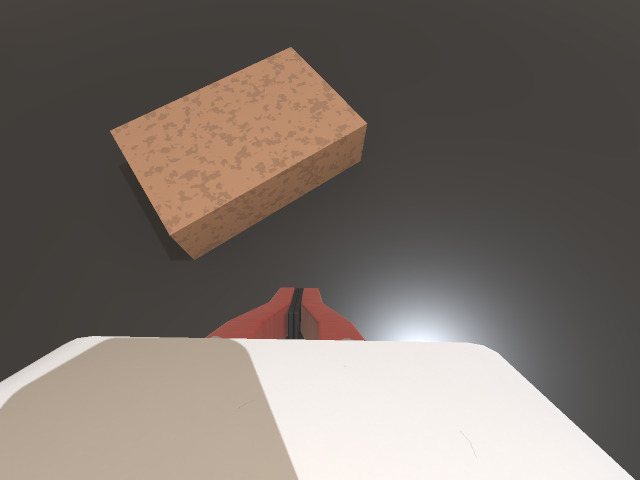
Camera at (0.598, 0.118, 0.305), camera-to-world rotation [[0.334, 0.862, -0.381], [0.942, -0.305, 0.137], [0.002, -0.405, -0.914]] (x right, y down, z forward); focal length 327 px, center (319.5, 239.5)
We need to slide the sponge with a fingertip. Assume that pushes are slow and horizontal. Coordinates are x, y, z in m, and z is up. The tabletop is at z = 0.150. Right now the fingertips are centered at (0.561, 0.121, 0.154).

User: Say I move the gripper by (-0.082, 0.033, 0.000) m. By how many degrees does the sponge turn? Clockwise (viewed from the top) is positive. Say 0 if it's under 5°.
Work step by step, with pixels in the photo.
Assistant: The push goes from (299, 301) to (310, 149).
In the photo, it goes mostly up.
The center of mass is at (245, 147). Projected to the push's height, it's at (249, 159).
The push's line passes right of the center of mass.
Pushing up, right of the center of mass, turns it counterclockwise.
Answer: -26
